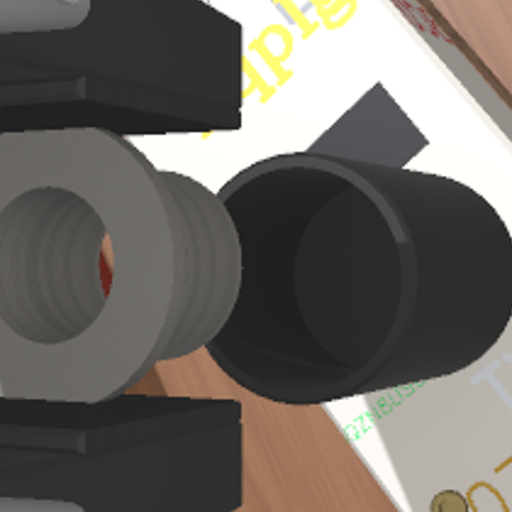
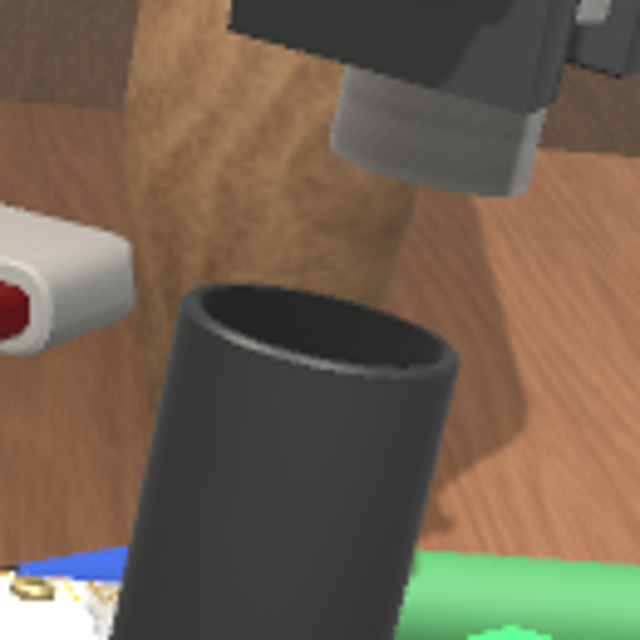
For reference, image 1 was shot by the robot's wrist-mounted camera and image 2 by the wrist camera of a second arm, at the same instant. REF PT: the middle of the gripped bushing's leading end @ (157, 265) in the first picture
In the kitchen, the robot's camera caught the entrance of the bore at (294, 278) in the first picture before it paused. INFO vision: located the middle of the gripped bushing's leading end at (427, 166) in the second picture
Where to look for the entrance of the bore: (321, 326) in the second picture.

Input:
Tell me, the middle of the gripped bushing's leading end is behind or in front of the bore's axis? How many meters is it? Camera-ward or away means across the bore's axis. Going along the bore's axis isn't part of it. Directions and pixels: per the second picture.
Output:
In front, 0.003 m
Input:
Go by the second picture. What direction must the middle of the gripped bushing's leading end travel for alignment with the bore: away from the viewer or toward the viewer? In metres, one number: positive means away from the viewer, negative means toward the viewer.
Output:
0.003
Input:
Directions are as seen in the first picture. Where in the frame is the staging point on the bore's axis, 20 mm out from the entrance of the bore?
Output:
(190, 280)
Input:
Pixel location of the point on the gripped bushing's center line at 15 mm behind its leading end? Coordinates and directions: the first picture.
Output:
(56, 265)
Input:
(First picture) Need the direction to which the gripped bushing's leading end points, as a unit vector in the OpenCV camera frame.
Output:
[0.50, 0.00, 0.86]
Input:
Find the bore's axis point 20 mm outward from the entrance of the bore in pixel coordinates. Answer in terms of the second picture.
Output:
(376, 82)
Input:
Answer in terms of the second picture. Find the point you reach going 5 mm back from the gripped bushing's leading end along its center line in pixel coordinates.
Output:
(442, 104)
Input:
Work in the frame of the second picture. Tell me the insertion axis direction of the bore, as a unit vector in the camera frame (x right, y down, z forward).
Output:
[-0.21, 0.92, 0.32]
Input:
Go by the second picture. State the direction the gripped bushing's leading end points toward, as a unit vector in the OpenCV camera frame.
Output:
[-0.21, 0.92, 0.32]
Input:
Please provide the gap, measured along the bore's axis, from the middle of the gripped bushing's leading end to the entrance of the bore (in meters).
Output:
0.015 m
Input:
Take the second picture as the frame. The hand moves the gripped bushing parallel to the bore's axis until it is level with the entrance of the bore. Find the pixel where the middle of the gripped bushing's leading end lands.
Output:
(385, 349)
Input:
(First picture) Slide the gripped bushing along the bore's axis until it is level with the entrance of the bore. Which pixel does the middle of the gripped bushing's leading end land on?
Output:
(236, 265)
